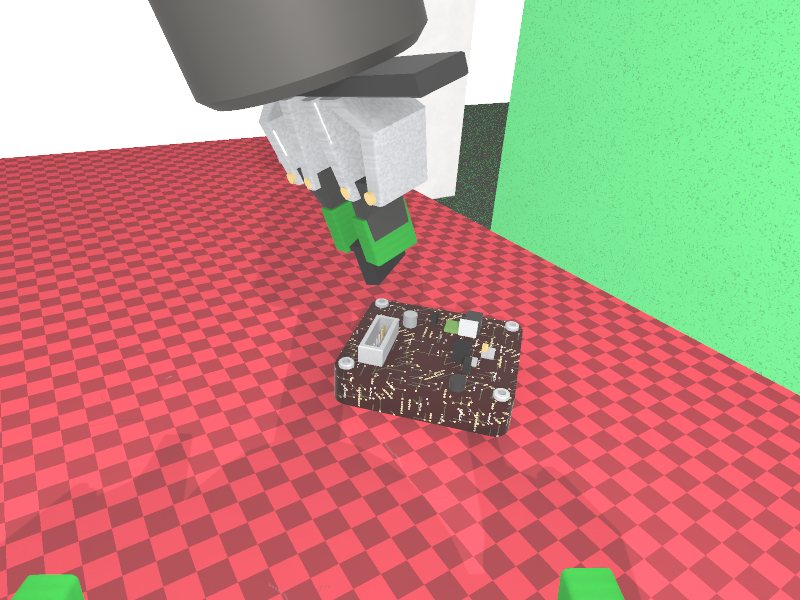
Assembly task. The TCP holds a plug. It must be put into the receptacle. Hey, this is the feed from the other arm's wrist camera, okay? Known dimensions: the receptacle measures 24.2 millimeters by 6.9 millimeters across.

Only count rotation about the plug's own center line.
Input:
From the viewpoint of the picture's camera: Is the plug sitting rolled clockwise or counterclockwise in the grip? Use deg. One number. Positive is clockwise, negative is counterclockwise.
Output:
-23
